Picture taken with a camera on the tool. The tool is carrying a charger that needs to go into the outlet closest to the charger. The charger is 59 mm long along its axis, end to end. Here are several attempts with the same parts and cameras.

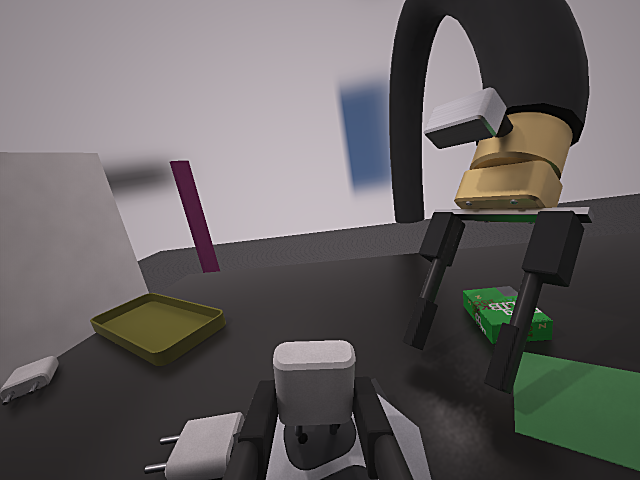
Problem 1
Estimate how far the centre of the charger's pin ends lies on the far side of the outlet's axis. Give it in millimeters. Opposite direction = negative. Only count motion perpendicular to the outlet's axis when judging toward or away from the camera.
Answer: -0.6
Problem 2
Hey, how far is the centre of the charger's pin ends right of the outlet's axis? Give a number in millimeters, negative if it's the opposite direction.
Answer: -1.9
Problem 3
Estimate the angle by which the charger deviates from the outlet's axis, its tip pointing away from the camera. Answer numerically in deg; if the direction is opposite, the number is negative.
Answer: -1
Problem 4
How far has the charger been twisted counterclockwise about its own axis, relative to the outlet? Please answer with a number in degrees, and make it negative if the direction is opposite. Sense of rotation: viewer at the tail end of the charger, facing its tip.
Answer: -16
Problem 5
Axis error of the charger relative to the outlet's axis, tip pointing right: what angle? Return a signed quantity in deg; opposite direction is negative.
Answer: -6
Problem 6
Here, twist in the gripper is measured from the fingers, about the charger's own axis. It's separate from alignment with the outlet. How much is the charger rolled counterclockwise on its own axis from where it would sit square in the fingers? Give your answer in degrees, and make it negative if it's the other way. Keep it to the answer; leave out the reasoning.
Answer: 0
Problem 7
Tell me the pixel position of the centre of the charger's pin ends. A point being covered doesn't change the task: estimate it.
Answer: (316, 432)
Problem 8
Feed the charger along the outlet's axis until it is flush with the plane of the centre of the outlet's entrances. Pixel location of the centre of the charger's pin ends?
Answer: (316, 433)

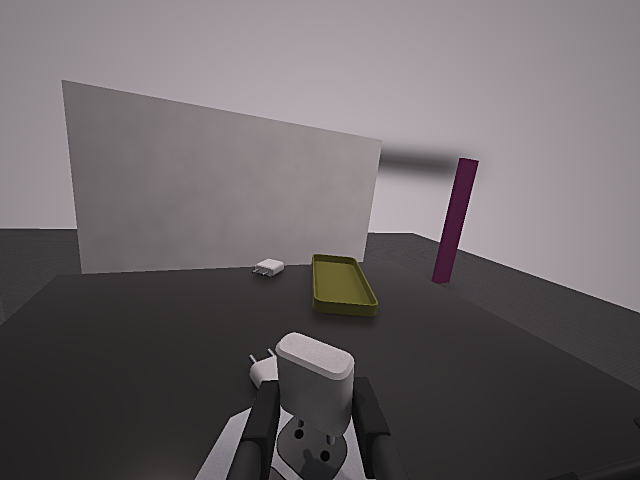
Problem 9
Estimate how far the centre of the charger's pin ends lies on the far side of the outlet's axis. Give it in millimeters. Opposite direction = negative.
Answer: -1.0
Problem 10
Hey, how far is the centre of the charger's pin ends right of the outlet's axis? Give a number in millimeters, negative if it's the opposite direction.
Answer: 2.1
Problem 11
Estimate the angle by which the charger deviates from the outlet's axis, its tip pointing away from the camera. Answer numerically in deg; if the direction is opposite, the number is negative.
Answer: 0
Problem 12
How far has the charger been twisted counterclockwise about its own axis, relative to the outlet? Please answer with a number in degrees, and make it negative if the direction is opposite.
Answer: 9
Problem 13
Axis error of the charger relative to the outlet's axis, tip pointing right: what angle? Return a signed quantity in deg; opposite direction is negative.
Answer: 0
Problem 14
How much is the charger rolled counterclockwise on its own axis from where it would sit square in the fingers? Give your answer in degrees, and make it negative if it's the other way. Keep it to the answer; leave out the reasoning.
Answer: -31
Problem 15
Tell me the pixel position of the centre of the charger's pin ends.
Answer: (315, 432)
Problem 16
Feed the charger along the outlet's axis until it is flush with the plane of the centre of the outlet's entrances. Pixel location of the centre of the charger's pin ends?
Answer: (315, 446)

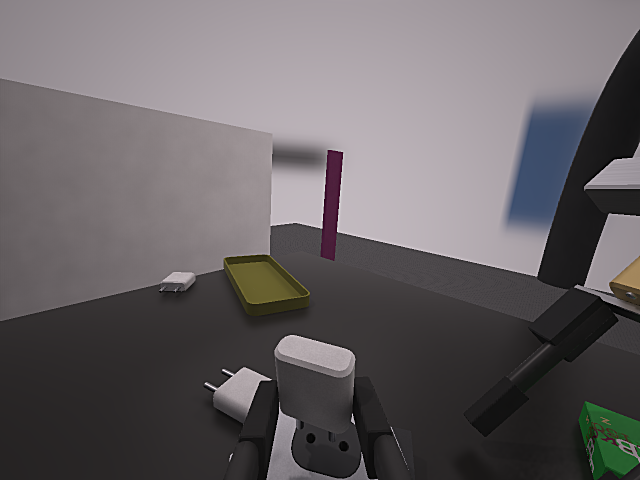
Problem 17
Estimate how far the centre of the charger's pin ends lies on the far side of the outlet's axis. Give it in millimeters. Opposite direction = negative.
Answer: -1.2
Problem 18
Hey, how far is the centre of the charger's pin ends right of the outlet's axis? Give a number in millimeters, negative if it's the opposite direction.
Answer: -6.4
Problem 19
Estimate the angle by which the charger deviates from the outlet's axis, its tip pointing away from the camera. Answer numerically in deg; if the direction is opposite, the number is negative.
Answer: 0
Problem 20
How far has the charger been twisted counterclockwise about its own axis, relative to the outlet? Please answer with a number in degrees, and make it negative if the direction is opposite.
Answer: -8
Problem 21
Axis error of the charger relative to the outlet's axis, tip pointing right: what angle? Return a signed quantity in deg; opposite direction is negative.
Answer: 2
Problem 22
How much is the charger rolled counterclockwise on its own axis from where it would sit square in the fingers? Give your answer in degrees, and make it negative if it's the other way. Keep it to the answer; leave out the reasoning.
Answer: -23
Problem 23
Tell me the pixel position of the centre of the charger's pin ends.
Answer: (315, 432)
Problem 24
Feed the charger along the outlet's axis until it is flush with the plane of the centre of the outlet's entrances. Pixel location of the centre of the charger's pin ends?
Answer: (315, 443)

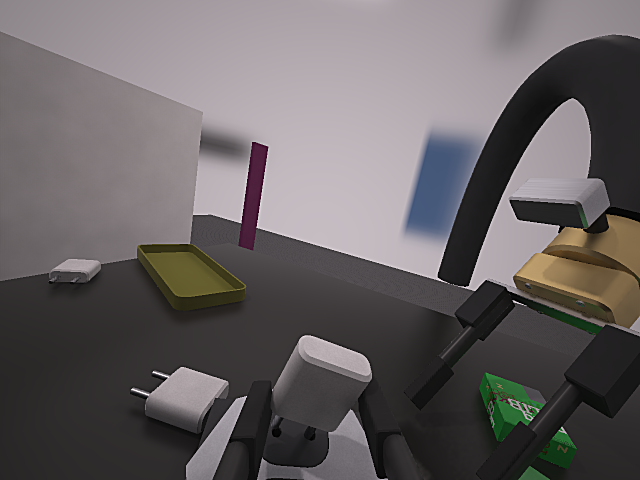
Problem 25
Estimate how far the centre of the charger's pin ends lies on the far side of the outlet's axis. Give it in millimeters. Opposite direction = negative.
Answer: -0.6
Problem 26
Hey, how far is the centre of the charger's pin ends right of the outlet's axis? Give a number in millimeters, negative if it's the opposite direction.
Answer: -1.9
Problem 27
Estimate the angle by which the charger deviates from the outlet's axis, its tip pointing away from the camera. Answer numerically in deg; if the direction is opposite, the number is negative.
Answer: -3
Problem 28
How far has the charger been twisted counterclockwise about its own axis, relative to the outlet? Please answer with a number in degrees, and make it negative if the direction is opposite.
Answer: -3
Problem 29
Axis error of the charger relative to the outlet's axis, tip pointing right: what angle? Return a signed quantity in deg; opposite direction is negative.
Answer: -12
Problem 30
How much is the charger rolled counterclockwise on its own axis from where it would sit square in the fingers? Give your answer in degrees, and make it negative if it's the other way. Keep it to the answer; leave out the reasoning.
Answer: -3
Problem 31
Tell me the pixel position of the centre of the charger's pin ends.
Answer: (290, 430)
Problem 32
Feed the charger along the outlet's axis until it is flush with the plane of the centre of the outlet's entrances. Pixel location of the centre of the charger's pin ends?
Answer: (290, 433)

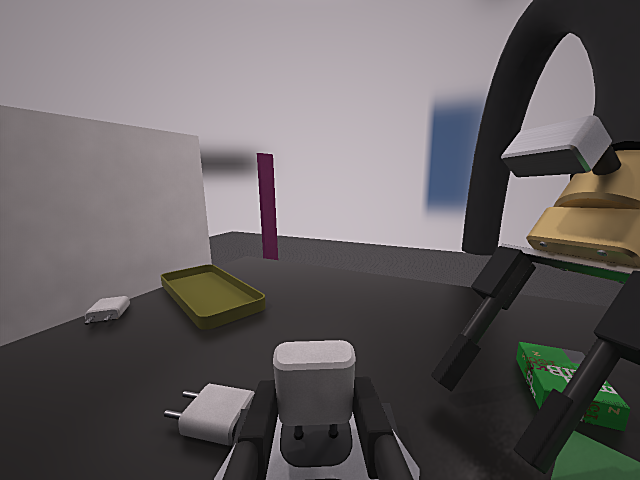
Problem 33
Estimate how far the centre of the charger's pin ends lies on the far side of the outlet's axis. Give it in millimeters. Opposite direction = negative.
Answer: 0.0
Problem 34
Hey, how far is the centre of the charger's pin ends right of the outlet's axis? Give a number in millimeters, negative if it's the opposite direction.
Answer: 0.0
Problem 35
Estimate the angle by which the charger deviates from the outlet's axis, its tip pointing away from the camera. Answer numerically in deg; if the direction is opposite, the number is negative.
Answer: 0
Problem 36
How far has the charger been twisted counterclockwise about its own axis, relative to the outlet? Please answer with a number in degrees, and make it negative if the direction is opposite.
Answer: 0
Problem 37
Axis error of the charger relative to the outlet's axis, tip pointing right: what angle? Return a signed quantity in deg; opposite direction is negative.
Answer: 0
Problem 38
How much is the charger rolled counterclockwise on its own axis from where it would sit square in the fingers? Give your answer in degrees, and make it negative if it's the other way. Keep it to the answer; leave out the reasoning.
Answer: 0
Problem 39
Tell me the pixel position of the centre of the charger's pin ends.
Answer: (316, 432)
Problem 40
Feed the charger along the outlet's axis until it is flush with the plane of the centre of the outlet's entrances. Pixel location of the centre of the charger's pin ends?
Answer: (316, 434)

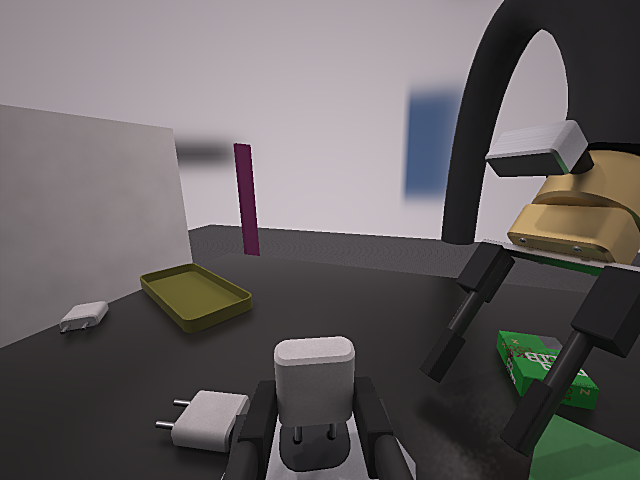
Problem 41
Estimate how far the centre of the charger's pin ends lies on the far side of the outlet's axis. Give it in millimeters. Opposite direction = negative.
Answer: -2.8
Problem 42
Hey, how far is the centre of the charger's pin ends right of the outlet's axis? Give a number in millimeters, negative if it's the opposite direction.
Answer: 0.8
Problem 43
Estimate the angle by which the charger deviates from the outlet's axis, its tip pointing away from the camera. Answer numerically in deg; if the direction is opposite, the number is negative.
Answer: -7
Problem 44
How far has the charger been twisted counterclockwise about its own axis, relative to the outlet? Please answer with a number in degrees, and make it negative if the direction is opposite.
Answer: -1
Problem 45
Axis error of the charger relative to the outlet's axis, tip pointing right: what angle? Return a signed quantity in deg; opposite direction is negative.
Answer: 0
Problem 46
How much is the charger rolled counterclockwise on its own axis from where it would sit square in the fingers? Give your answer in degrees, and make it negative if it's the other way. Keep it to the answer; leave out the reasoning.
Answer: 3
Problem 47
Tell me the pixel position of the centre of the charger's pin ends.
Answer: (315, 436)
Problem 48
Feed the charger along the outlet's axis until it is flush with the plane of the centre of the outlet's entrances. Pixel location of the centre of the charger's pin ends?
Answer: (315, 442)

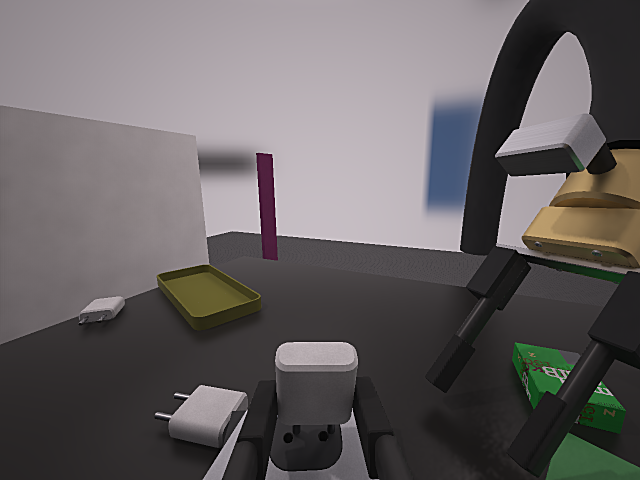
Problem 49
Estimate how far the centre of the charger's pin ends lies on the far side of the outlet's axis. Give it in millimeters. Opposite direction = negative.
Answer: 2.5
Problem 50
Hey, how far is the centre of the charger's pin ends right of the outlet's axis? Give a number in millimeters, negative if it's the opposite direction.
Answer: 4.5
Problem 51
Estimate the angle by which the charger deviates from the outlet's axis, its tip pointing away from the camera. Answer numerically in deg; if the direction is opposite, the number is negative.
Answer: 2
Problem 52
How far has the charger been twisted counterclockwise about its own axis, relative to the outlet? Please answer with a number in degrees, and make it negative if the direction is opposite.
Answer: 0
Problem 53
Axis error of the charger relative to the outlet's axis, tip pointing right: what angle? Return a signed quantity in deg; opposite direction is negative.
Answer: -2
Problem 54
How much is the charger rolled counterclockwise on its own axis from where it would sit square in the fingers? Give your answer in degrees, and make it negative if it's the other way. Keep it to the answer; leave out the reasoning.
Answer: 0
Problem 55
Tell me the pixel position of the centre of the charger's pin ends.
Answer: (313, 430)
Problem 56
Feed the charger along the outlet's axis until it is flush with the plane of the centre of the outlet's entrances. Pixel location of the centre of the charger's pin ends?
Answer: (313, 431)

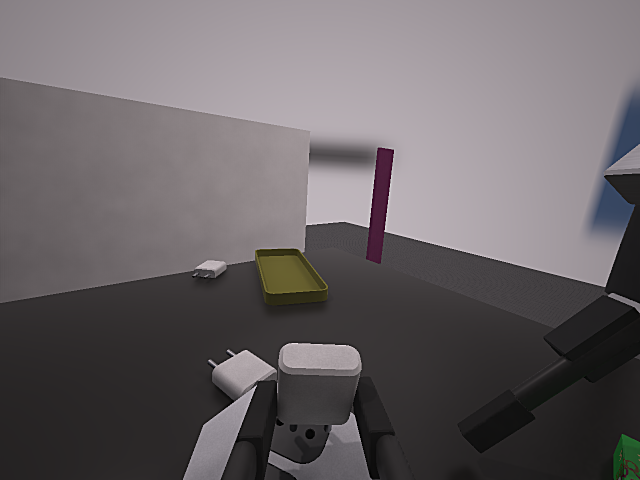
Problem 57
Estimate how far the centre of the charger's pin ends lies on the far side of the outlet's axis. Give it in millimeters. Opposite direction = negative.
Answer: -4.3
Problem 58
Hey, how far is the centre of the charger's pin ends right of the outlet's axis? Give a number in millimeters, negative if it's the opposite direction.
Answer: 8.7
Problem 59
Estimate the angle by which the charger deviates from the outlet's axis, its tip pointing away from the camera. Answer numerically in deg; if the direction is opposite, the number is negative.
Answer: 4
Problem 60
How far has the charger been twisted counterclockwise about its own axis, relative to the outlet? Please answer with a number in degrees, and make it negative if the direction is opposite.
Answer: 25
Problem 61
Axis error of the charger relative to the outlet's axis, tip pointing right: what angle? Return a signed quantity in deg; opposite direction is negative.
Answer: -6
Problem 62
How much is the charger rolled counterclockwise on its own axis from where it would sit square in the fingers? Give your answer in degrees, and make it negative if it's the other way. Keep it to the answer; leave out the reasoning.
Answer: 0
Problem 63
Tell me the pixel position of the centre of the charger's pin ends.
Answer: (310, 428)
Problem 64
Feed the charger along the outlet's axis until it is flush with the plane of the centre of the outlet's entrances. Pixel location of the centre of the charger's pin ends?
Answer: (310, 433)
